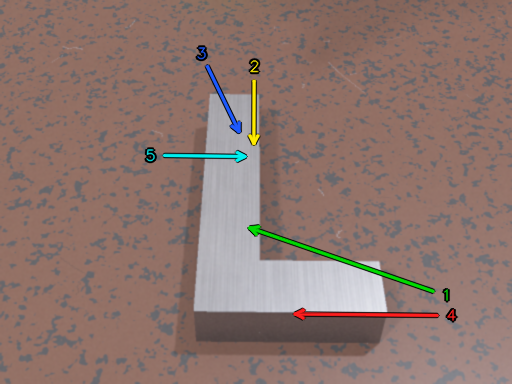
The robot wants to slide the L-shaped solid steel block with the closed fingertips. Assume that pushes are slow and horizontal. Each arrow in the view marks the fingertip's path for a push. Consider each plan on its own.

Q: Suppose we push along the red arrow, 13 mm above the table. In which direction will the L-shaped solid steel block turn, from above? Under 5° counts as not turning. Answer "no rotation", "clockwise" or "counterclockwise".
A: clockwise

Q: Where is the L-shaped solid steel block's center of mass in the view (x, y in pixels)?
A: [252, 226]

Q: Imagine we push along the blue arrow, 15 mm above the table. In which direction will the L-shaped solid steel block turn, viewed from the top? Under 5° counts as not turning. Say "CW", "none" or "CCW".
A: none

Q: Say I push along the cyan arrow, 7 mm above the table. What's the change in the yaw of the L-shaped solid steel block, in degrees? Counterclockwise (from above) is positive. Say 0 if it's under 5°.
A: -18
